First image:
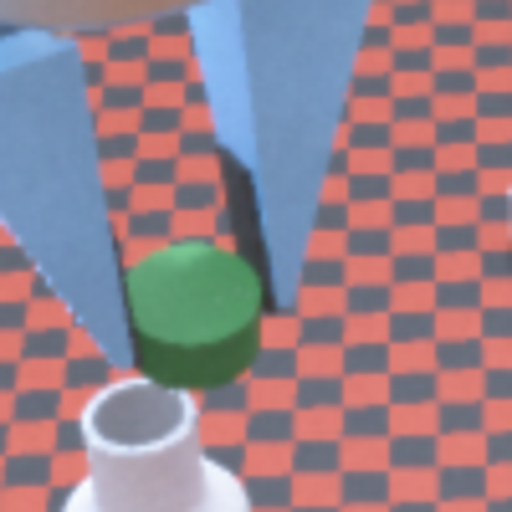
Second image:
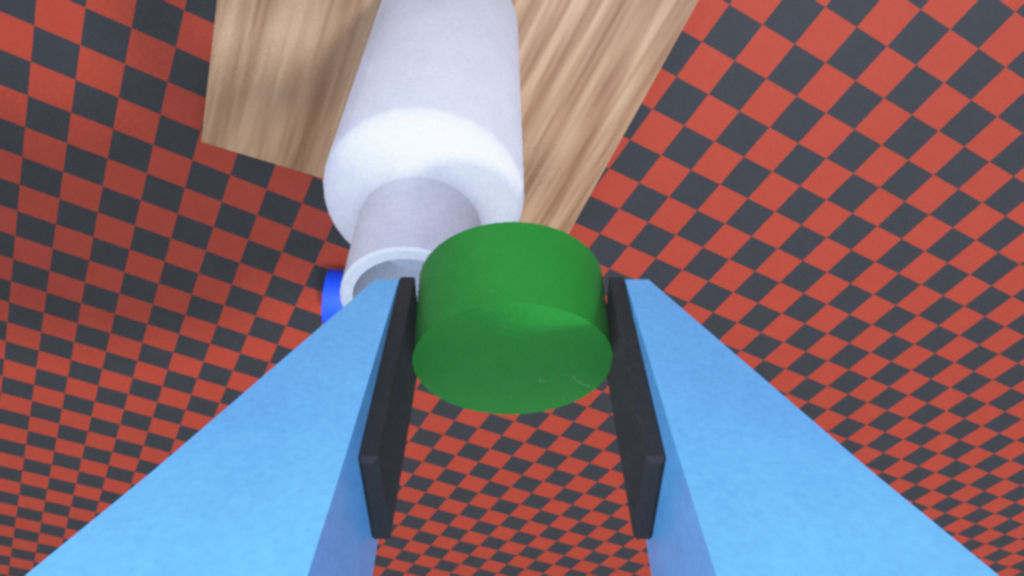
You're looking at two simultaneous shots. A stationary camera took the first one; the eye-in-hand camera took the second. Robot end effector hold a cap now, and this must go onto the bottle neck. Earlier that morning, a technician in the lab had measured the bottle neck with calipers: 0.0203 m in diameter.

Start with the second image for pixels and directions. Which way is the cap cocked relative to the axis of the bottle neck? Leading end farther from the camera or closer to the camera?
Closer

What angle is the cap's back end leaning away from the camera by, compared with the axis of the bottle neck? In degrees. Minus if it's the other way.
8

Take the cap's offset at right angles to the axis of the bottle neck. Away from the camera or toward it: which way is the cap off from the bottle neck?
toward

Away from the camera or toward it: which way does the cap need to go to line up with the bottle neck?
away
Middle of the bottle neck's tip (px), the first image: (138, 414)
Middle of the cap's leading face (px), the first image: (193, 341)
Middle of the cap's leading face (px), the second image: (510, 284)
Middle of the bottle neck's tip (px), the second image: (409, 302)
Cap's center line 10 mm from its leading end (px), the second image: (512, 345)
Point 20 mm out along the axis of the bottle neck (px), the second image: (394, 411)
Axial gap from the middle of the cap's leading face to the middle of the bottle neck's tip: 4.8 mm
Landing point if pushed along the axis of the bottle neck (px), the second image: (510, 261)
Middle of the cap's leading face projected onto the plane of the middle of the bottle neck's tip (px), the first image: (196, 361)
